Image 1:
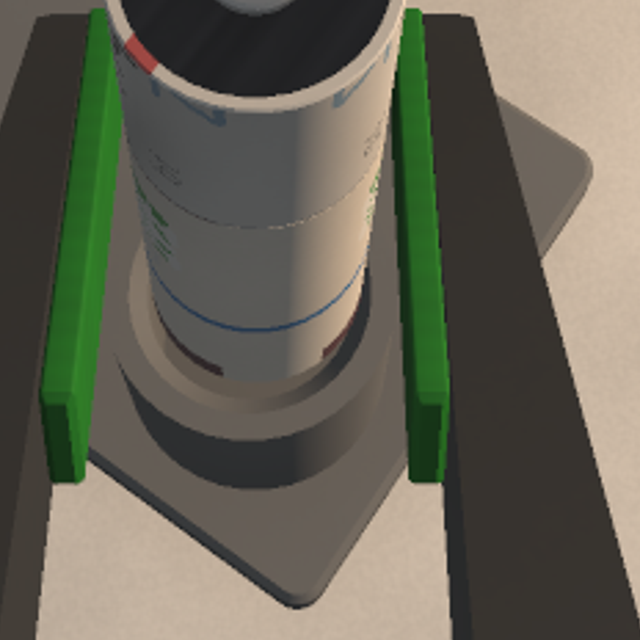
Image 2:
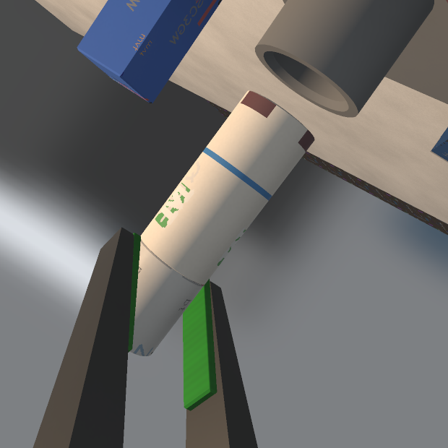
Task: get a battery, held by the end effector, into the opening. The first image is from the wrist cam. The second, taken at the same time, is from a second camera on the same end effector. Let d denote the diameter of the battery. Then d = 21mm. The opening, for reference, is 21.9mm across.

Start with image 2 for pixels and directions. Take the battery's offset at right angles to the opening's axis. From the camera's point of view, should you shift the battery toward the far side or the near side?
The far side
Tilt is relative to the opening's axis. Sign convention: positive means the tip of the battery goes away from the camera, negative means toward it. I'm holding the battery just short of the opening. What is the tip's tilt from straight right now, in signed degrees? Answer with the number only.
-2
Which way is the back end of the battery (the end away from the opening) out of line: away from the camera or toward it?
Away from the camera
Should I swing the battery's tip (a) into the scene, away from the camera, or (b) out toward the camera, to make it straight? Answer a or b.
a
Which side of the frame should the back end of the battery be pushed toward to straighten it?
Right
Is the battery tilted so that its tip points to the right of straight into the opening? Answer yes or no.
yes
